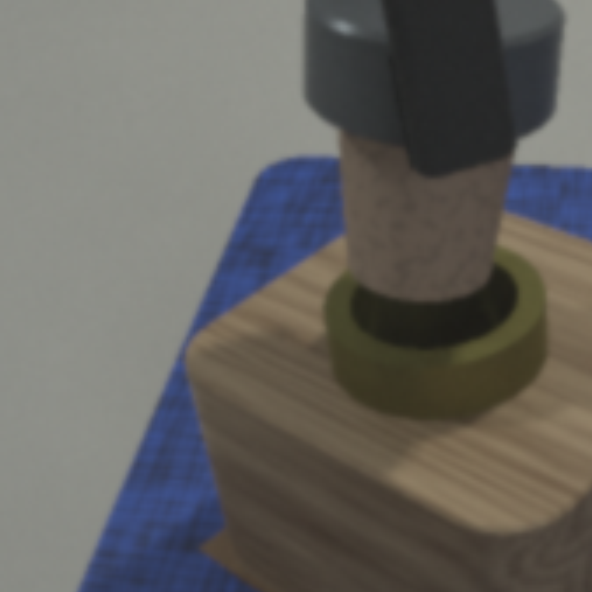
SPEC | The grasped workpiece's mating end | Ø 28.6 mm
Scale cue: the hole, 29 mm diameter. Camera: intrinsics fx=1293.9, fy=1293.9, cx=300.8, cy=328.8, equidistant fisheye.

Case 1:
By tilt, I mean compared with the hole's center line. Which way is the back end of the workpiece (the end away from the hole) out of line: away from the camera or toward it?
Away from the camera
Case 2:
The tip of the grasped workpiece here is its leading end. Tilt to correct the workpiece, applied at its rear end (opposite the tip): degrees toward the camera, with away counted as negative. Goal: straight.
3°
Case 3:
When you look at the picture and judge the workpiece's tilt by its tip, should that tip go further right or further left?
The tip should go further right.
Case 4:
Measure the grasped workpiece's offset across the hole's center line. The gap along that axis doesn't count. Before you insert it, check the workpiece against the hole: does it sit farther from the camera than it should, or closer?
Farther
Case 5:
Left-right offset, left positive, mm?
1.9 mm
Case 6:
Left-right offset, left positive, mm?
1.9 mm
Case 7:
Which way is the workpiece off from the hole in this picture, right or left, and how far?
Left, 1.9 mm
